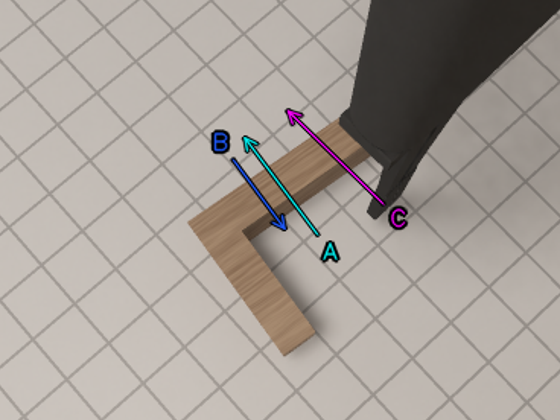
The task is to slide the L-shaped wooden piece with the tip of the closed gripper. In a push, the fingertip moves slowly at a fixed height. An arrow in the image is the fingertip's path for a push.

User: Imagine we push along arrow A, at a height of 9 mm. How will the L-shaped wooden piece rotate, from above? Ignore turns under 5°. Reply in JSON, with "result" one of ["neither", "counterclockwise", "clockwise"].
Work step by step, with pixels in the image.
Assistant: The push goes from (317, 234) to (244, 137).
In the image, it goes mostly up.
The center of mass is at (279, 223).
The push's line passes right of the center of mass.
Pushing up, right of the center of mass, turns it counterclockwise.
Answer: {"result": "counterclockwise"}
